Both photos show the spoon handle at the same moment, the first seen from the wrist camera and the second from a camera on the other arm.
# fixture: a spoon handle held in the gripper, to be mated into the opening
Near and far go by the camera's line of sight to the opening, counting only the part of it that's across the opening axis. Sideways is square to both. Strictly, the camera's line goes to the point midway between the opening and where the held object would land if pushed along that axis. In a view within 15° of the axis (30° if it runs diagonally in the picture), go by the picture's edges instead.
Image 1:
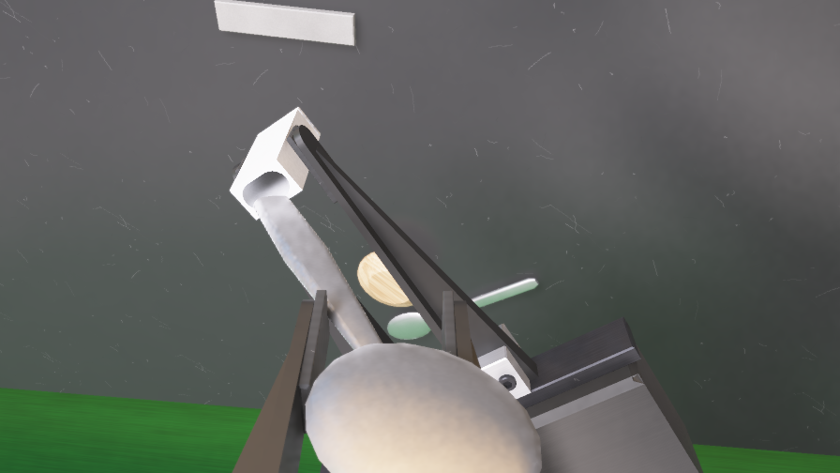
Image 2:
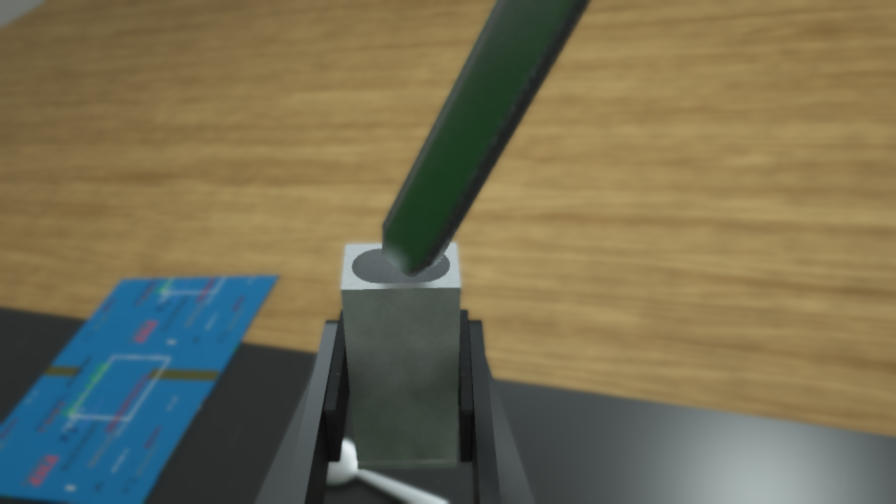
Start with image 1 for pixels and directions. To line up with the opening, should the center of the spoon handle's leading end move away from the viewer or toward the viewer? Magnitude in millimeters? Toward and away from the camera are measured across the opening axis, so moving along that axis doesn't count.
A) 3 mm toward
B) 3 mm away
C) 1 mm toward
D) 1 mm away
C
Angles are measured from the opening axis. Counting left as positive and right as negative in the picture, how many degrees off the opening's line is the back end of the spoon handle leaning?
-13°
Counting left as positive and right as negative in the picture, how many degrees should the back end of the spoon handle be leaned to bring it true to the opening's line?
13°
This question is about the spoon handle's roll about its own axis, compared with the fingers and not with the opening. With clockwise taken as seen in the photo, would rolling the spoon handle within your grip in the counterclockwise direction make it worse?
Yes
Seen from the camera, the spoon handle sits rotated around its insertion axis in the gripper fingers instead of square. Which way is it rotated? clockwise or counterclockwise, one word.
counterclockwise
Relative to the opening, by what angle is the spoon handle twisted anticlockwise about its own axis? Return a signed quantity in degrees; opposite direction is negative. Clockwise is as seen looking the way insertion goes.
-35
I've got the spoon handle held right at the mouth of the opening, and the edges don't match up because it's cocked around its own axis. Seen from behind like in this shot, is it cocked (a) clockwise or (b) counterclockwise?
a
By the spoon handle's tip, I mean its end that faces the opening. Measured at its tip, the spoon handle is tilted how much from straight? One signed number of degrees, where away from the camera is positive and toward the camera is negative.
+21°
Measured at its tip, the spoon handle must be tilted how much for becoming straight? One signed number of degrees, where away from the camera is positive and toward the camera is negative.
-21°
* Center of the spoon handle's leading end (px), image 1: [269, 200]
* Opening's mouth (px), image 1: [265, 190]
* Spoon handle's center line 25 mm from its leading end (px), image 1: [286, 225]
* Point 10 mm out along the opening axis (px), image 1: [258, 208]
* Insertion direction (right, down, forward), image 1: [0.03, -0.52, 0.85]
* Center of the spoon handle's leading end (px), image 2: [399, 263]
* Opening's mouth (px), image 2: [401, 264]
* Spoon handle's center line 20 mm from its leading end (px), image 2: [462, 148]
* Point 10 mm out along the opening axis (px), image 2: [399, 206]
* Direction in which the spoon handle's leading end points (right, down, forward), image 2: [-0.42, 0.73, 0.53]
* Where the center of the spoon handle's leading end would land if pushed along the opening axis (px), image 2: [399, 274]
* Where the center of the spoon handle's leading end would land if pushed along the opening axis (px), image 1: [270, 197]
